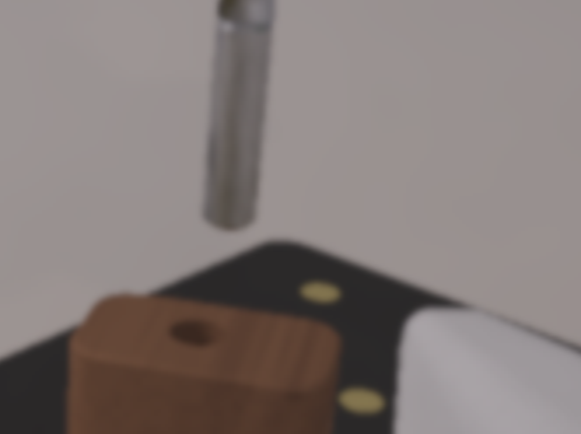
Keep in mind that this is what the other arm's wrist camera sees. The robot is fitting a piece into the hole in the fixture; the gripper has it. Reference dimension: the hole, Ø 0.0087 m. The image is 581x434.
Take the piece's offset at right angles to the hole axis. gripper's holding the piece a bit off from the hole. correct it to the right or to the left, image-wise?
to the left
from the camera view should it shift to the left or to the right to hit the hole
to the left
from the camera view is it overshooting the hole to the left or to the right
to the right
